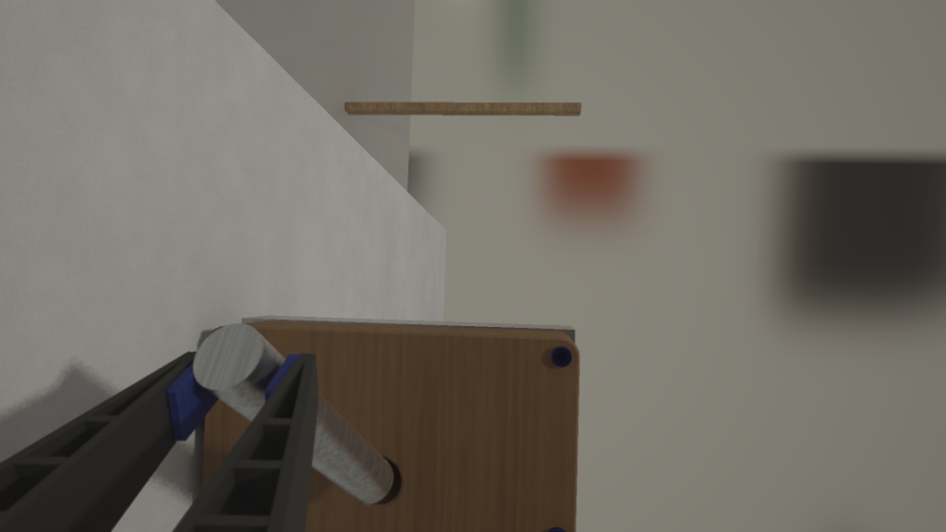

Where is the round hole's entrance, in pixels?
(377, 481)
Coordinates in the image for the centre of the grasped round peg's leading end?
(370, 479)
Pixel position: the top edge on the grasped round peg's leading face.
(375, 456)
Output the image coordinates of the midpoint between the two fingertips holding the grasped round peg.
(254, 376)
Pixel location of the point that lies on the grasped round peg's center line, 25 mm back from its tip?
(339, 452)
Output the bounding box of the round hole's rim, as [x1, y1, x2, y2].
[354, 457, 400, 505]
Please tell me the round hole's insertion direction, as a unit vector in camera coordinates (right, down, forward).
[0.09, 0.04, 1.00]
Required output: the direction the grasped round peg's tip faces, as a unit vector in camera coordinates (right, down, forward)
[0.19, 0.55, 0.81]
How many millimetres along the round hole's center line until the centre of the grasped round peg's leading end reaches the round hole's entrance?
10.3 mm
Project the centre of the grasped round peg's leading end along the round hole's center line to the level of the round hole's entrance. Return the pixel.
(379, 469)
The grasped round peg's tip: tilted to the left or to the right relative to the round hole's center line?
right
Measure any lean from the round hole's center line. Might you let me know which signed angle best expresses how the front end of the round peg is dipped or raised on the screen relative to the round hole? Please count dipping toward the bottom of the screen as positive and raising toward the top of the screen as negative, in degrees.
+31.6°
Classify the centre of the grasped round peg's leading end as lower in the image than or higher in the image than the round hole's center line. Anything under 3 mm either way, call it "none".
higher
